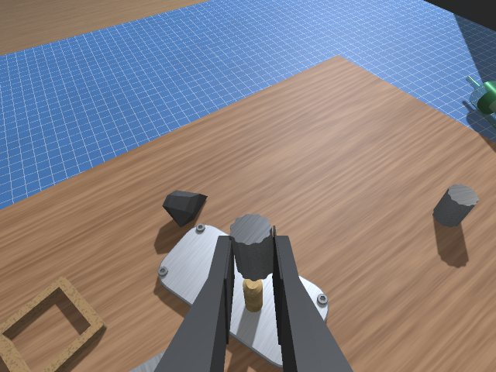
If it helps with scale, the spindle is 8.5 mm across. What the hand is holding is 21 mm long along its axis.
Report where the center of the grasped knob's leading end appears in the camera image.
(255, 264)
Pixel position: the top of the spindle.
(252, 283)
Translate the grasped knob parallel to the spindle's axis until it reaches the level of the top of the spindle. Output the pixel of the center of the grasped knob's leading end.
(256, 278)
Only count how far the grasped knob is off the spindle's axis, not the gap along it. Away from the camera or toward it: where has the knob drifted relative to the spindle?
Away from it
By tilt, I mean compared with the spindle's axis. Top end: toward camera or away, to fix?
toward
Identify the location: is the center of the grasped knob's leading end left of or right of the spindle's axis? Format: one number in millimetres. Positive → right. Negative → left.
1.8
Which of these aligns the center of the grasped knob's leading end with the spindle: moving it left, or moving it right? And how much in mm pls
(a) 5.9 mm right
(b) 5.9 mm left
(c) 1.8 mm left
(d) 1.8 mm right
c
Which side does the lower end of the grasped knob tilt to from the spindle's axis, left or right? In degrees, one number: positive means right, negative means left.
3
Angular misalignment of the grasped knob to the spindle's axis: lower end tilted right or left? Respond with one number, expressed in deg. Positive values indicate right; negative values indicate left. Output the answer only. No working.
3
